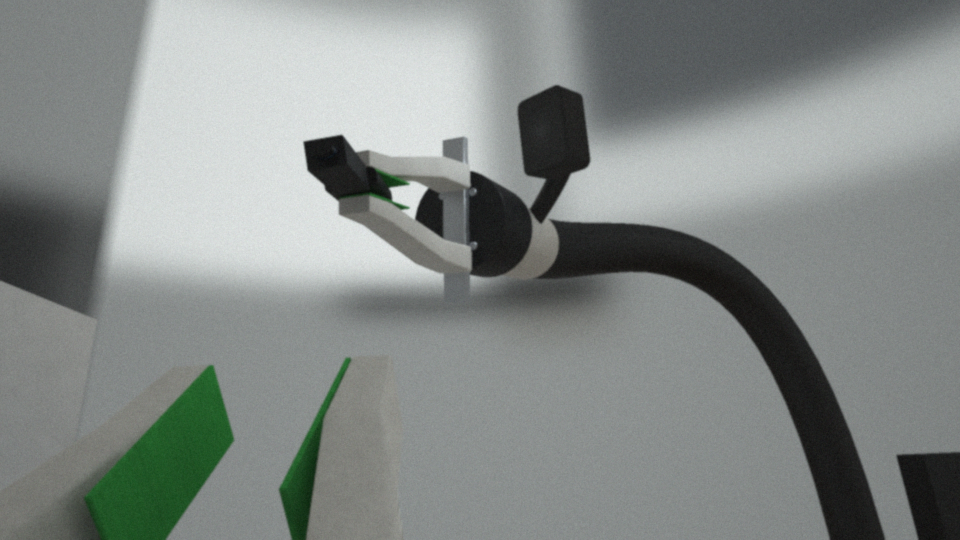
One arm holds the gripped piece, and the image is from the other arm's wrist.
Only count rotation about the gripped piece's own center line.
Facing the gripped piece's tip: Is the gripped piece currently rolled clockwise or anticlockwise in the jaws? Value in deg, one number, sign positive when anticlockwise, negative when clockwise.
+9
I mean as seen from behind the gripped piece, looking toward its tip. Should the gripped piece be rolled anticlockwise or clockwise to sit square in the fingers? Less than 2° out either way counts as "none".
Anticlockwise
